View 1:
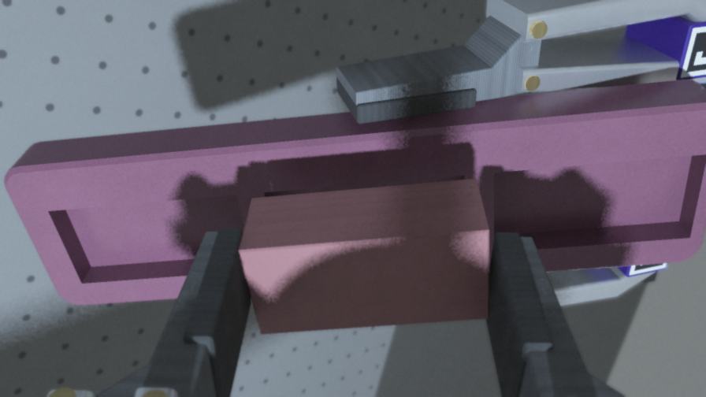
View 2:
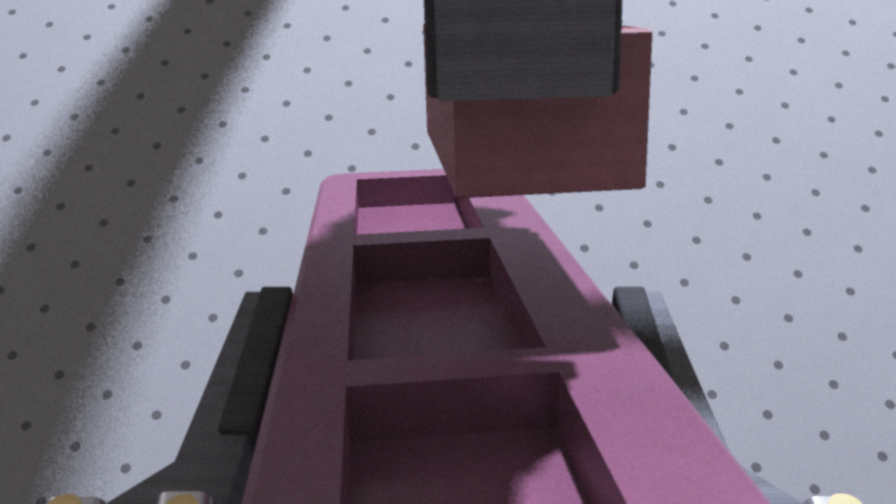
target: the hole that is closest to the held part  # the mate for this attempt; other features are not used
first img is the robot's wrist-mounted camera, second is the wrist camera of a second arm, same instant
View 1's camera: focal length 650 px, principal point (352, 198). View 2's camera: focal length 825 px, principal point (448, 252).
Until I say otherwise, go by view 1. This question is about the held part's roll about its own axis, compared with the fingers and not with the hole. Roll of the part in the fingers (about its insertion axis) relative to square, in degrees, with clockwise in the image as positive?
-7°
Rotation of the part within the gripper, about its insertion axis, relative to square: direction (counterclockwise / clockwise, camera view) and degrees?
counterclockwise, 7°
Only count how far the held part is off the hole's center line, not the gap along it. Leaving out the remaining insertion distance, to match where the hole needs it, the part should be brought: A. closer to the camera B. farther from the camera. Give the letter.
B
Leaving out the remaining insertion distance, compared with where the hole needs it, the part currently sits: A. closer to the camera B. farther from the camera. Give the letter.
A
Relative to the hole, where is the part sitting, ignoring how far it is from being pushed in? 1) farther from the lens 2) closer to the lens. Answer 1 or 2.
2
